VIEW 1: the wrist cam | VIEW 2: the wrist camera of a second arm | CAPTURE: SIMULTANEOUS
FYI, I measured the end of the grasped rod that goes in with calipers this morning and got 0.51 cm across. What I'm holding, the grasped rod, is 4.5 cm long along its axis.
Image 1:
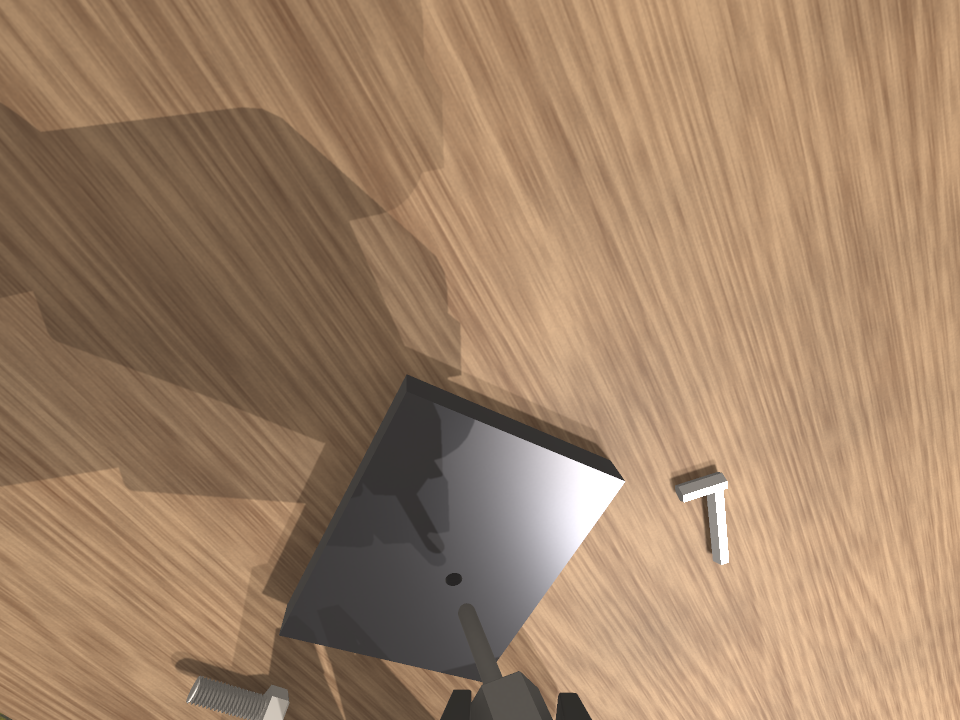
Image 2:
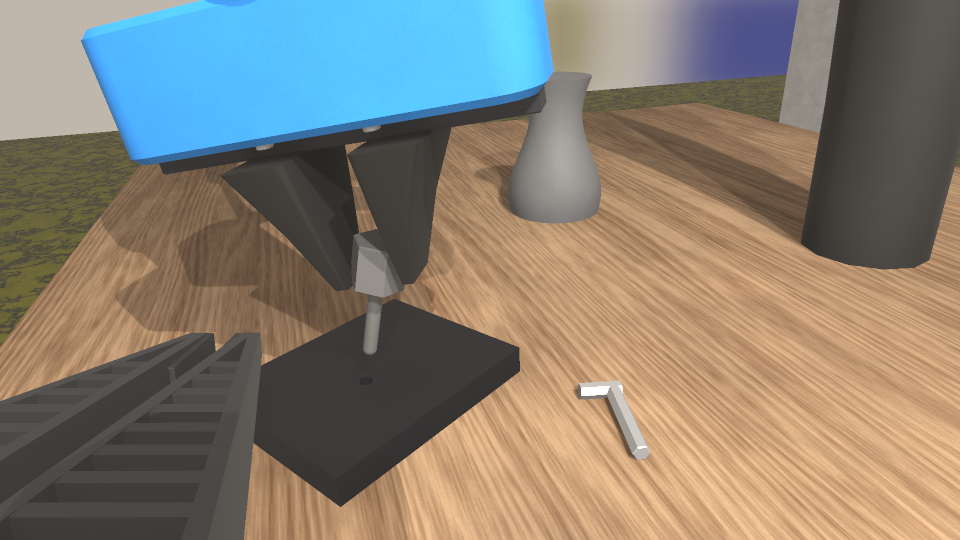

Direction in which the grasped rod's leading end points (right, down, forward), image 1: [-0.33, -0.34, 0.88]
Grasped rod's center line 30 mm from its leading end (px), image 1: (503, 707)
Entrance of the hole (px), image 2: (366, 380)
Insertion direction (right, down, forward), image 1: [-0.14, -0.37, 0.92]
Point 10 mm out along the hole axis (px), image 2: (363, 357)
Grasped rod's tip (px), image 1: (464, 606)
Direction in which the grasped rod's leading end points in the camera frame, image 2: [-0.16, 0.89, 0.43]
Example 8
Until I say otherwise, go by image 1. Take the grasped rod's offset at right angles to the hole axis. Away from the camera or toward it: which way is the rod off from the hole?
toward
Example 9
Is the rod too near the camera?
Yes
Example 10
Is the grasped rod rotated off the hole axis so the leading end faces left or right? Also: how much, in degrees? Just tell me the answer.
Left, 11°
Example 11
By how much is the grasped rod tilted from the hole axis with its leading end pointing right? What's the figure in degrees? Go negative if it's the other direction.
-11
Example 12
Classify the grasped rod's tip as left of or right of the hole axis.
Right
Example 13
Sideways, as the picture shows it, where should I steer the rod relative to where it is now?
Further left
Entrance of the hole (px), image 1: (453, 579)
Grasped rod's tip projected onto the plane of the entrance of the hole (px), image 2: (372, 379)
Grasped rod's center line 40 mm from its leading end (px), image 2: (380, 254)
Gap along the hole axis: 11.2 mm
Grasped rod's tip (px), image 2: (369, 353)
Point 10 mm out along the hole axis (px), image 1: (456, 606)
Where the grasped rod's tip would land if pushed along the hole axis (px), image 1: (460, 576)
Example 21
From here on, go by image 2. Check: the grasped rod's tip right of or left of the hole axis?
Right
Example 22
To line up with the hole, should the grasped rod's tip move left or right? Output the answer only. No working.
Left
